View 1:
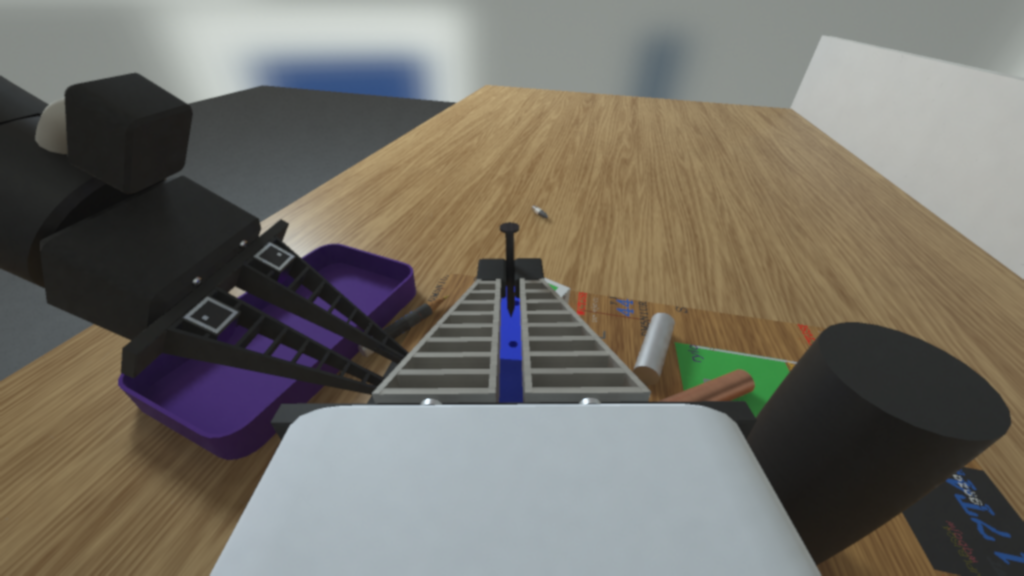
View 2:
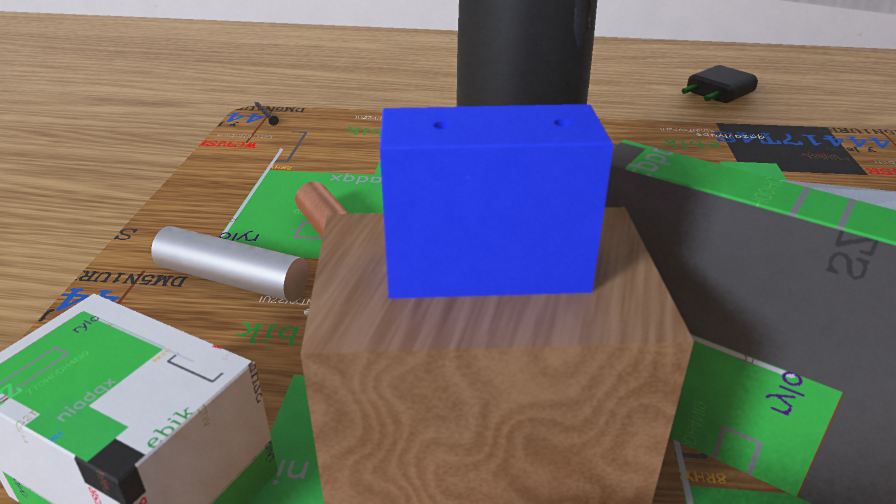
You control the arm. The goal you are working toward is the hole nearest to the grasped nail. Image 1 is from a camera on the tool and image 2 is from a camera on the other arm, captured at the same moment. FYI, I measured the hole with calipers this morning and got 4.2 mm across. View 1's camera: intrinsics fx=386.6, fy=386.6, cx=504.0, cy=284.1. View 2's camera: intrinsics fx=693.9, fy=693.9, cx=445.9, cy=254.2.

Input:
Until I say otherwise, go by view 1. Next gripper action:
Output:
Swing the grasped nail's top 3° right and 3° closer to the camera, pivoting on its bottom. Shift the grasped nail 1.5 mm right and 1.8 mm farther from the camera. Then slide it straight in.
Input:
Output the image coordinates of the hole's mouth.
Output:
(513, 344)
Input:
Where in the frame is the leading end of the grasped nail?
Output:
(511, 317)
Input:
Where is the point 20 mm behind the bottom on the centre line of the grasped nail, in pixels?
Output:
(510, 276)
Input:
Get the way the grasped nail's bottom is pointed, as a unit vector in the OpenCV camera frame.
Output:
[0.02, 0.82, 0.57]
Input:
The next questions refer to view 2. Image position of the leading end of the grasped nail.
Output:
(579, 50)
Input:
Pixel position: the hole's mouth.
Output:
(562, 122)
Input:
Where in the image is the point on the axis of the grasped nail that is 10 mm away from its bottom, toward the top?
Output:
(583, 3)
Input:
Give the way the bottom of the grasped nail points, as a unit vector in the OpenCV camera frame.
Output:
[0.04, 0.80, 0.60]
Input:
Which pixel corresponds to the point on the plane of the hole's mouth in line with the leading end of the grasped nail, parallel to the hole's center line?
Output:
(571, 125)
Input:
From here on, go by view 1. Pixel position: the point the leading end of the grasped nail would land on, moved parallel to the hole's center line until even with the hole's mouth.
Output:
(509, 347)
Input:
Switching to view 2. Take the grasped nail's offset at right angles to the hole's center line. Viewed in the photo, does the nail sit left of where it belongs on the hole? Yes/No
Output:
No
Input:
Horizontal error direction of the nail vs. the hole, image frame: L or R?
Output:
R
